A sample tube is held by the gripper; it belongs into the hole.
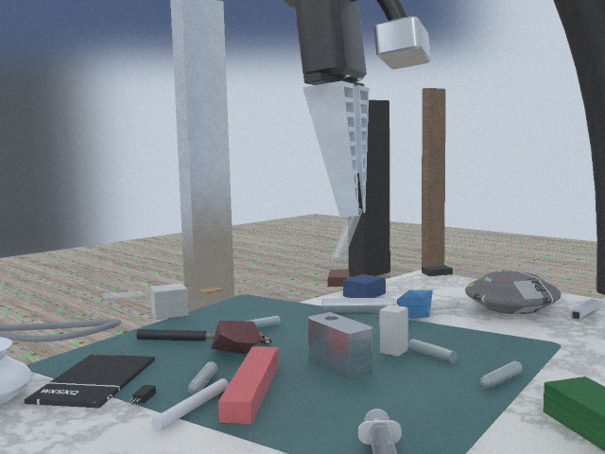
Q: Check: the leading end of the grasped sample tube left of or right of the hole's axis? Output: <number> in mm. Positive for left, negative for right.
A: -4.4

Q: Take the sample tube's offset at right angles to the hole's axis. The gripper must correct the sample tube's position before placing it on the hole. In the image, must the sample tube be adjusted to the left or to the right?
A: To the left

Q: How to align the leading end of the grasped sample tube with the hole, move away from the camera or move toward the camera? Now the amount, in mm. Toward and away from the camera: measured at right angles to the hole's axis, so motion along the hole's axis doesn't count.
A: Hard to tell from this view: probably between 1.0 mm toward and 11.0 mm away. I'd look again from closer, or from another side.

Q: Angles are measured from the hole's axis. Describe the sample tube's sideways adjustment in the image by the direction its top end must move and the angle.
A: Left, 21.4°

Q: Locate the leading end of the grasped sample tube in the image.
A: [336, 262]

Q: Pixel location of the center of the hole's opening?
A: [331, 318]

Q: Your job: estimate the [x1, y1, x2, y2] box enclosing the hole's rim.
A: [324, 316, 338, 320]

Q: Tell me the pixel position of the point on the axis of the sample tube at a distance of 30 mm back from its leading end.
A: [349, 226]

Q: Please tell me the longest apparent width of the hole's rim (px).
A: 14 px

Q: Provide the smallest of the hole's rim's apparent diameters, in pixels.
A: 4 px

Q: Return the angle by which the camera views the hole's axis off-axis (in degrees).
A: 74.0°

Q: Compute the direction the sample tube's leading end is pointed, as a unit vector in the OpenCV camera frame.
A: [-0.34, 0.93, 0.15]

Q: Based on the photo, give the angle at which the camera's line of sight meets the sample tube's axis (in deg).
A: 79.5°

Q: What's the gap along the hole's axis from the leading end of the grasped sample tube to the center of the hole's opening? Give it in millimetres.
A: 45.5 mm

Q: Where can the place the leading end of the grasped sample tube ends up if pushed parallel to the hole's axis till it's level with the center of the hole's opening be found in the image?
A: [336, 318]

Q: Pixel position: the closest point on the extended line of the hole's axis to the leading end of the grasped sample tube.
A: [330, 262]

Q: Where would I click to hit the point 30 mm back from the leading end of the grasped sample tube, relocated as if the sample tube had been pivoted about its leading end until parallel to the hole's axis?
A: [335, 224]

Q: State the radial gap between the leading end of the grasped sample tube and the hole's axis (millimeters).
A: 4.5 mm
